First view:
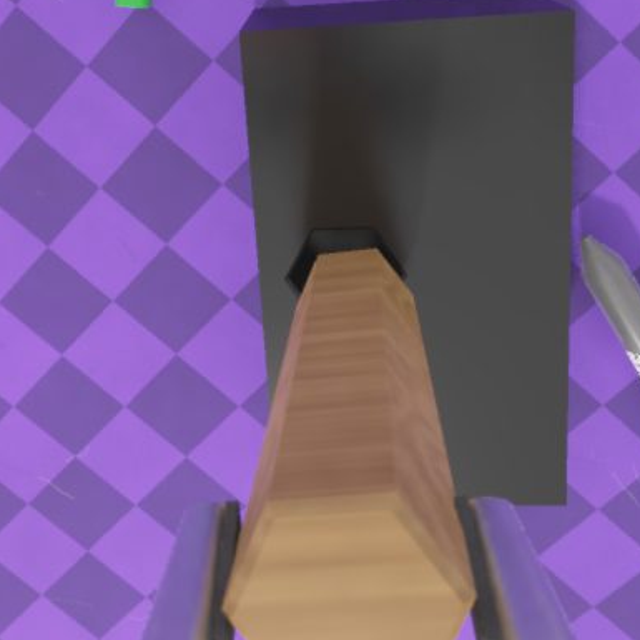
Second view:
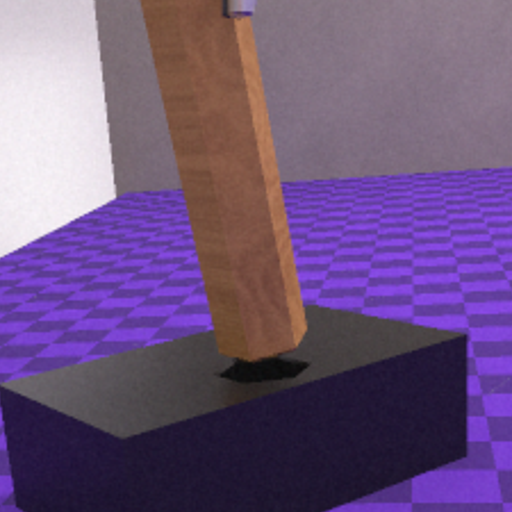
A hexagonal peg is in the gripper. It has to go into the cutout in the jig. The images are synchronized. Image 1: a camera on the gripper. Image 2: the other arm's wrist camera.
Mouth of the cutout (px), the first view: (345, 277)
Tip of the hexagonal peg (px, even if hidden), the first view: (354, 299)
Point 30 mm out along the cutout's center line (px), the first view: (348, 345)
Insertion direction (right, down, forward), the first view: [0.09, -0.25, 0.96]
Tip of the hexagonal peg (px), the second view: (264, 344)
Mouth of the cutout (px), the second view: (262, 368)
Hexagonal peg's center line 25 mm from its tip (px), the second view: (246, 260)
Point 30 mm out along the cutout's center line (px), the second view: (254, 262)
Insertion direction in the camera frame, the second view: [0.09, 0.94, 0.32]
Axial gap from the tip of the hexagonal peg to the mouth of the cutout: 0.006 m
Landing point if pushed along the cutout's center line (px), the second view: (265, 365)
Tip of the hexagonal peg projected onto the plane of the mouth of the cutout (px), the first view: (353, 287)
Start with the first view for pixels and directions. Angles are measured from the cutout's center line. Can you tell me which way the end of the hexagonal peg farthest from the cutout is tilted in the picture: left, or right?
Left
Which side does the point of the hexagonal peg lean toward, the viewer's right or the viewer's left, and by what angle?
The viewer's right, 2°
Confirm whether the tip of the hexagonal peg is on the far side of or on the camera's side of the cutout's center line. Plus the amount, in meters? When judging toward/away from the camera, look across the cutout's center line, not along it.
0.003 m to the far side
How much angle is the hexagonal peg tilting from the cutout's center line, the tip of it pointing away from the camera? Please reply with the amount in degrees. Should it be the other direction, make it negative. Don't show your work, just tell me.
10
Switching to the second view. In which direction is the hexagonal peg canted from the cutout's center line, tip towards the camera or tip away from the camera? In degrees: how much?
7° away
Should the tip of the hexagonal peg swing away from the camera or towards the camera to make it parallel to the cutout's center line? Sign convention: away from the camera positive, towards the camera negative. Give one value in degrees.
-7
